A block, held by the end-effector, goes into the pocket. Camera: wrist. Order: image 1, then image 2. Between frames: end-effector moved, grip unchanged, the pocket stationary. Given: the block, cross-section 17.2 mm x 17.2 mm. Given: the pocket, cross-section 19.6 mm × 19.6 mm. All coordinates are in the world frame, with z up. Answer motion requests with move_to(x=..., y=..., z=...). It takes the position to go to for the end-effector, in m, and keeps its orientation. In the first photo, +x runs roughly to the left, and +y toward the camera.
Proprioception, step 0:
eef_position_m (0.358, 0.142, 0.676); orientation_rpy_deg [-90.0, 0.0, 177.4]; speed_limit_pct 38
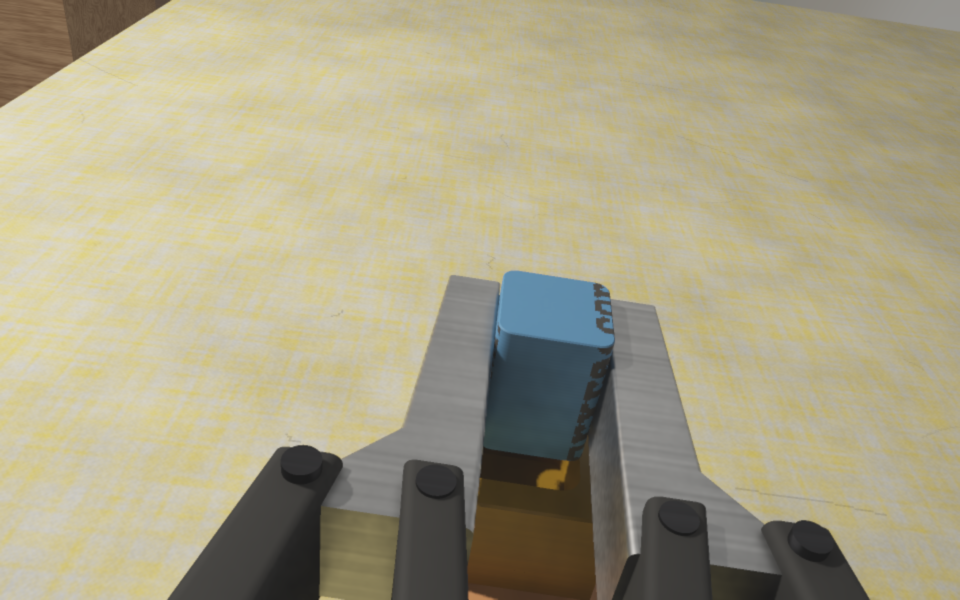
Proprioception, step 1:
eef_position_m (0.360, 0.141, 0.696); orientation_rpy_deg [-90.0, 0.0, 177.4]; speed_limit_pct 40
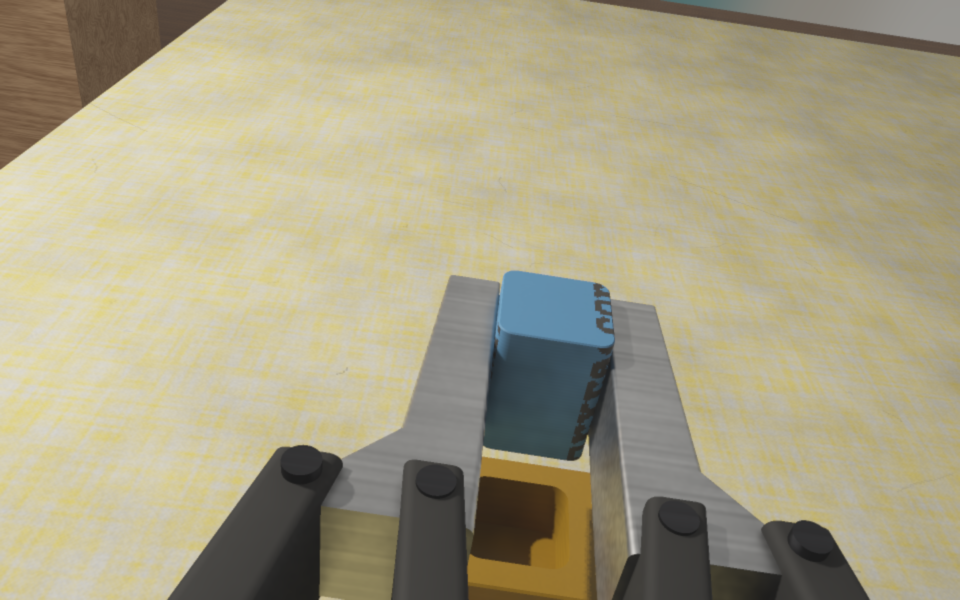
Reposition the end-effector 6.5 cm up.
move_to(x=0.360, y=0.141, z=0.761)

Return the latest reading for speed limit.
40%
